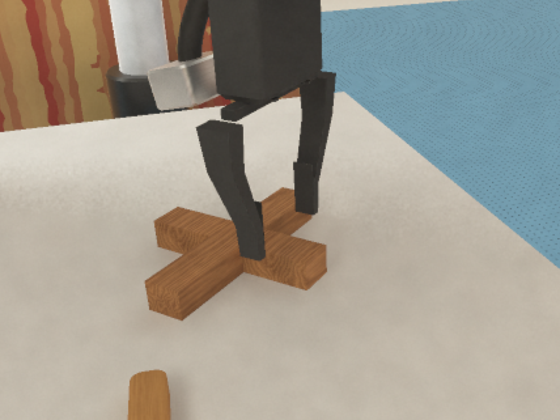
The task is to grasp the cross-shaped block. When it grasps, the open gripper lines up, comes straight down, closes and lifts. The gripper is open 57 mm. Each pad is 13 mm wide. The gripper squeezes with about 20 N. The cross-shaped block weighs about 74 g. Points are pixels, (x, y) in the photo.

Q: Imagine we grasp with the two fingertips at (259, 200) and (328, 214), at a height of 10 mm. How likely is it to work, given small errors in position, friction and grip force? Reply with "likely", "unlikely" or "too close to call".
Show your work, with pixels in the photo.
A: Way in: clear.
The fingers overlap it by 10 mm from their tips.
Width at the pads: 25 mm
Once gripped, the pads press on it about 5° from head-on.
Weight: about 74 g
Center of mass: (238, 245), 65 mm horizontally from the middle of where it's gripped
The pads can hold that.
Answer: likely
